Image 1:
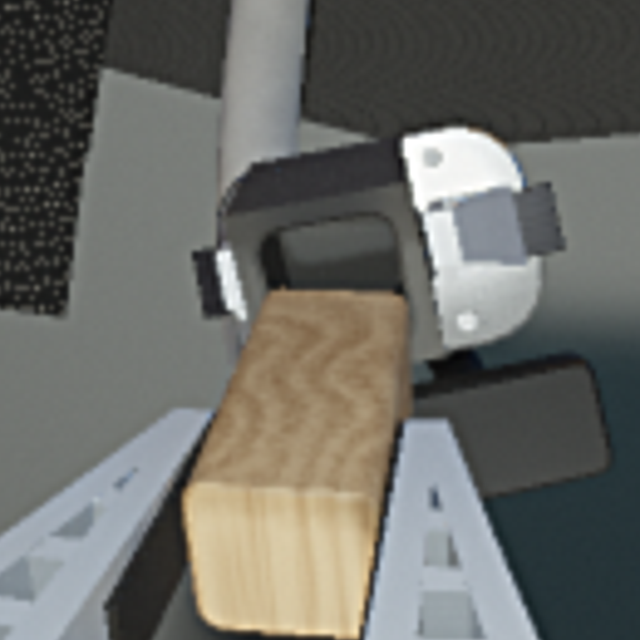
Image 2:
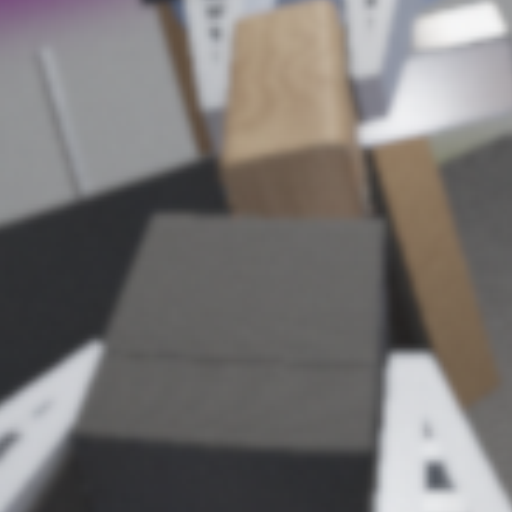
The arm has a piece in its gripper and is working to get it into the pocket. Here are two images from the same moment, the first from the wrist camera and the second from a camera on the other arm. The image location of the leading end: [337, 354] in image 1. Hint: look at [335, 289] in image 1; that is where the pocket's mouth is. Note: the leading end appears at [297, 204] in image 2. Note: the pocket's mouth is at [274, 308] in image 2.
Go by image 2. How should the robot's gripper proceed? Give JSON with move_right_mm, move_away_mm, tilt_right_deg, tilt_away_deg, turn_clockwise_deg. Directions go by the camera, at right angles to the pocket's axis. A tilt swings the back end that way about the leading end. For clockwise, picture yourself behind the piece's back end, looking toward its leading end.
{"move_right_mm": -0.3, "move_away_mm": 1.7, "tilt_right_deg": 8, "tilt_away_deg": 5, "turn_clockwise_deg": -11}
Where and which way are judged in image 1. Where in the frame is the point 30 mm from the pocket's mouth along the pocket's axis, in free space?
[325, 374]
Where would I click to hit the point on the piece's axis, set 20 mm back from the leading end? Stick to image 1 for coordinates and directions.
[314, 447]
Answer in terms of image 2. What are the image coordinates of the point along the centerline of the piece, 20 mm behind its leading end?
[295, 119]
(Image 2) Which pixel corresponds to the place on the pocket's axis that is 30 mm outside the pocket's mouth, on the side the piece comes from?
[300, 176]
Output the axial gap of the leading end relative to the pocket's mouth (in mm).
20.2 mm
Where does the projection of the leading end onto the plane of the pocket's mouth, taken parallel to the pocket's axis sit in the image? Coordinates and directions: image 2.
[279, 297]
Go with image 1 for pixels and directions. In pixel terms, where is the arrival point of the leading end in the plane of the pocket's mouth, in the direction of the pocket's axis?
[342, 299]
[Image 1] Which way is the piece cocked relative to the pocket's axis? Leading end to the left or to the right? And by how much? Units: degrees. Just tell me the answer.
right, 4 degrees
